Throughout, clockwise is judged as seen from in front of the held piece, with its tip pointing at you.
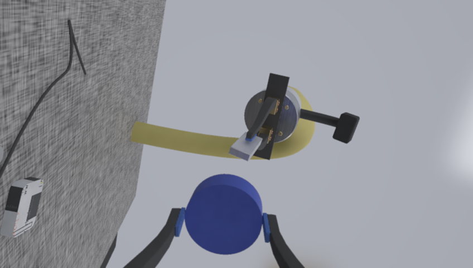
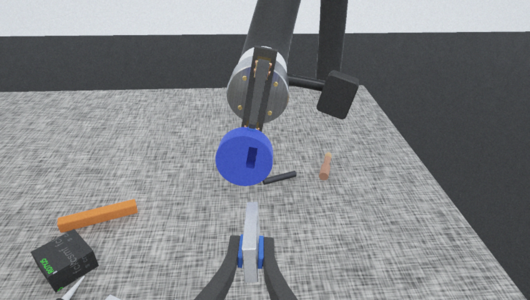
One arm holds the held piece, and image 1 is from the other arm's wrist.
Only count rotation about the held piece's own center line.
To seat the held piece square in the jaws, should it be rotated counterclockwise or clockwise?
counterclockwise
